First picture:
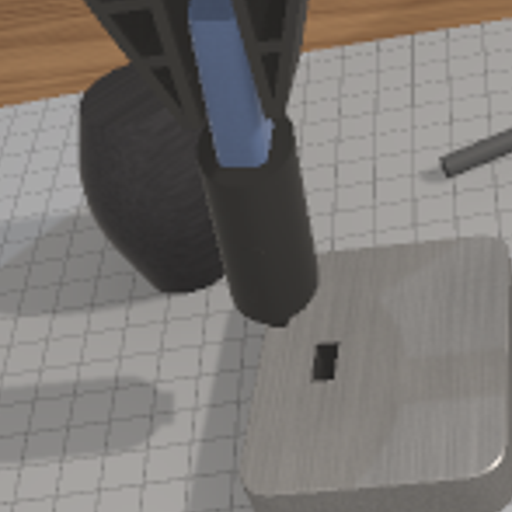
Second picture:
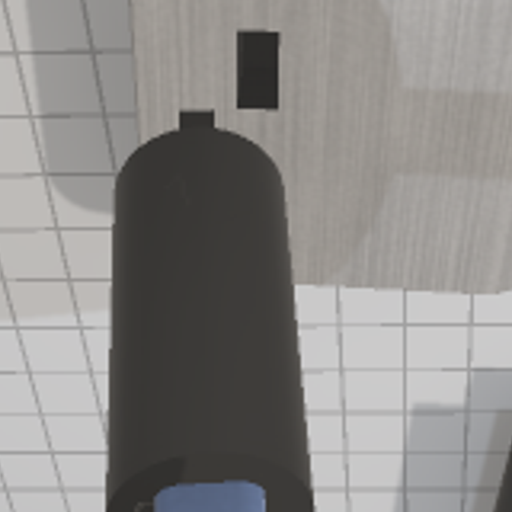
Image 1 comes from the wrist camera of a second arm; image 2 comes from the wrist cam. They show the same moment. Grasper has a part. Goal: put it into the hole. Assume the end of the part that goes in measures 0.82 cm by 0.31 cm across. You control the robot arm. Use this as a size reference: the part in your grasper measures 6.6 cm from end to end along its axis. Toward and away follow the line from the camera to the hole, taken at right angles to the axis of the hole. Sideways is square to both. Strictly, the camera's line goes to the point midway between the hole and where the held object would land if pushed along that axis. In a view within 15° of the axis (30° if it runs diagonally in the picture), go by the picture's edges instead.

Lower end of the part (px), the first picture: [281, 310]
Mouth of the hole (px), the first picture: [325, 361]
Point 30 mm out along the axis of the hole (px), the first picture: [280, 227]
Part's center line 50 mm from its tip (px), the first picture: [234, 86]
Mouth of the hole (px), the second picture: [257, 70]
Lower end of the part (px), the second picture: [197, 140]
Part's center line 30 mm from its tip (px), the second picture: [207, 417]
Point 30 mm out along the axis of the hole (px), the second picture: [230, 275]
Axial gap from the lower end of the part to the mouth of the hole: 12.4 mm
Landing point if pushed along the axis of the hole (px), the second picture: [211, 65]
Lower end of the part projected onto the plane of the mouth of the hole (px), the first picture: [299, 362]
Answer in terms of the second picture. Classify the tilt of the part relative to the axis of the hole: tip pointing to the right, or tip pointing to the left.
Left
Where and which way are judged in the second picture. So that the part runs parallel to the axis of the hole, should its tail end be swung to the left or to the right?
Left
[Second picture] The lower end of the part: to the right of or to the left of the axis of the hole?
Left
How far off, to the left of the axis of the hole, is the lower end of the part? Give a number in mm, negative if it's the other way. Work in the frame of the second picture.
4.6
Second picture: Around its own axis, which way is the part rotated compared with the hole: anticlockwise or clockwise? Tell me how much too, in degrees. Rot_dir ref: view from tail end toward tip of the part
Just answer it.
0°
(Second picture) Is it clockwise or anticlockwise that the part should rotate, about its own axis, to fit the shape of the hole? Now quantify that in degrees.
0°
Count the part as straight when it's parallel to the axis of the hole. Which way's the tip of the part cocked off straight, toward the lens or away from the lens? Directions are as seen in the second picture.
Toward
